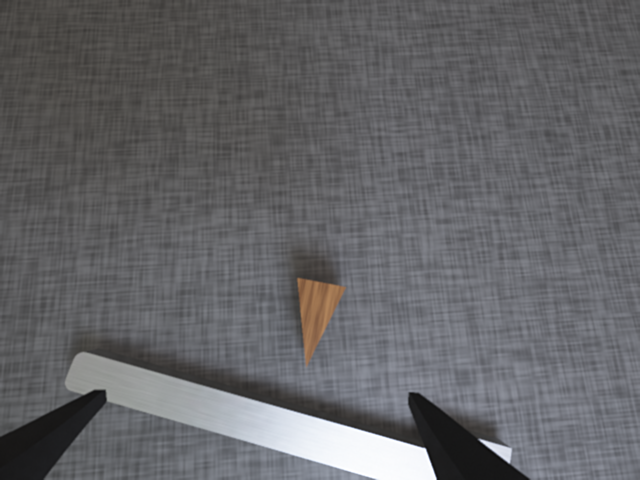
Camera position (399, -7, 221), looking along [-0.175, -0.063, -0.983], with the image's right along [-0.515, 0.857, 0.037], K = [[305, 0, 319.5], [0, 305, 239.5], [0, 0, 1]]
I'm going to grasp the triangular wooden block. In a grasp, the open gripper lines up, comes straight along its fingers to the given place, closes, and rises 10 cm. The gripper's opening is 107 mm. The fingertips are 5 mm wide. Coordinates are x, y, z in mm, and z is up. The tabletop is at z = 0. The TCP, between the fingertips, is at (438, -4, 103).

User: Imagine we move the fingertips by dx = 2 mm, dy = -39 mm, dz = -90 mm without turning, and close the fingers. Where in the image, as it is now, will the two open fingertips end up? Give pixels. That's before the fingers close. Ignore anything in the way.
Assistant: (146, 320) and (311, 323)

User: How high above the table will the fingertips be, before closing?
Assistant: 13 mm

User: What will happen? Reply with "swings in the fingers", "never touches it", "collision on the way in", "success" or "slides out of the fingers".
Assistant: collision on the way in
